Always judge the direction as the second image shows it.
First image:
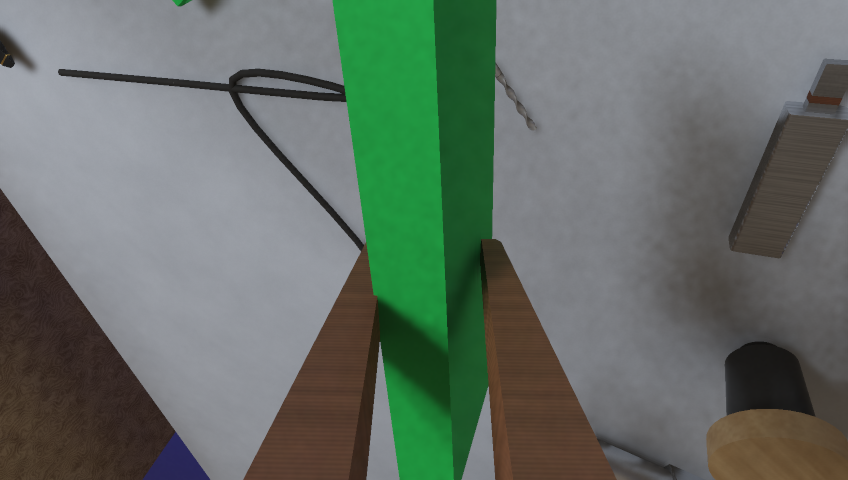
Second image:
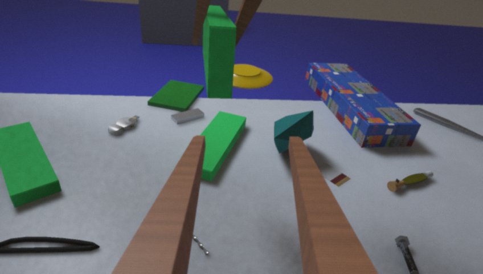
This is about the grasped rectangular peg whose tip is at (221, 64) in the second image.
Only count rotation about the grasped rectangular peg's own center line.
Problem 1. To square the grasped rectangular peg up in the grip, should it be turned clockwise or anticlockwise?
clockwise
